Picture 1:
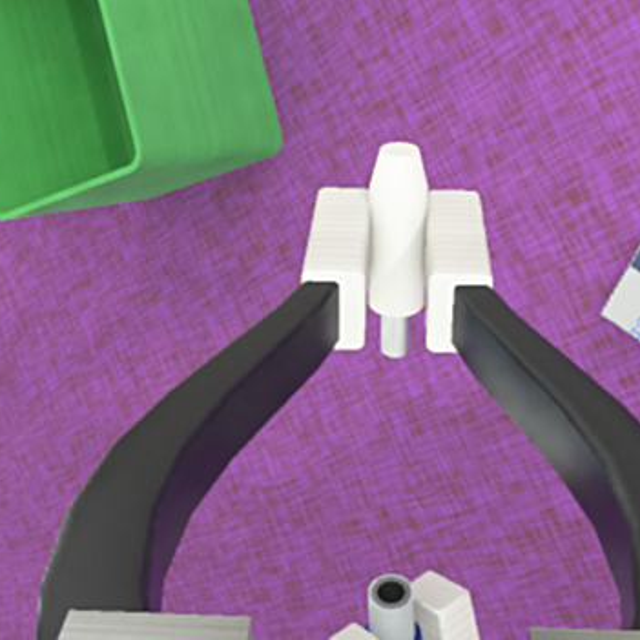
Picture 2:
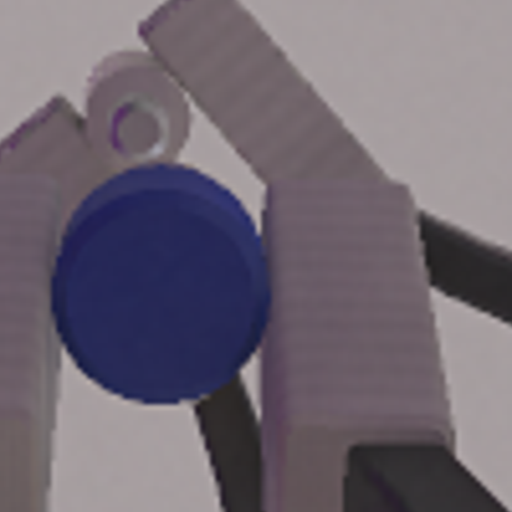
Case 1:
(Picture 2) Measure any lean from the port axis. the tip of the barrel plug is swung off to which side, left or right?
right
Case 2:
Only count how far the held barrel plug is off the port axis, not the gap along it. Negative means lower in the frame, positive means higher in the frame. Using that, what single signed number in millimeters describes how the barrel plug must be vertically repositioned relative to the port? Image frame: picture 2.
+1 mm
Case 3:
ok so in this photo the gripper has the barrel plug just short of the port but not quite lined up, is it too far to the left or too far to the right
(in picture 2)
too far to the left
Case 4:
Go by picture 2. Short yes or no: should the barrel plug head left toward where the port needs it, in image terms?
No
